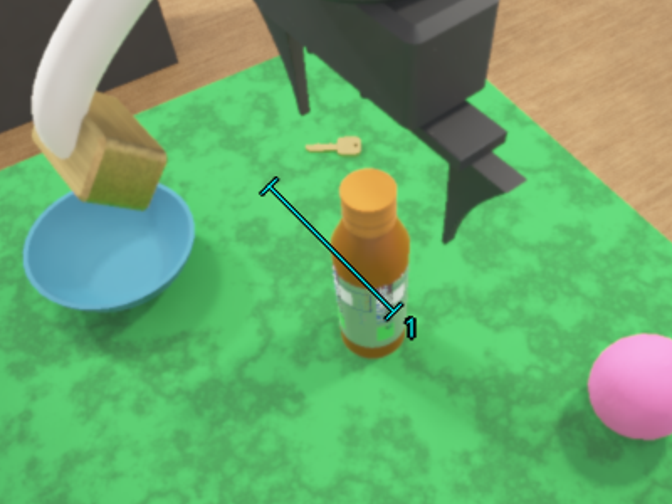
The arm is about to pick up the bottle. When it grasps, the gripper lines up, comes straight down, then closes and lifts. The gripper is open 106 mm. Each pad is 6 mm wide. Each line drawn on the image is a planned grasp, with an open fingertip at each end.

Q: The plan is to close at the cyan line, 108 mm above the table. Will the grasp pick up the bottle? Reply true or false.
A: false
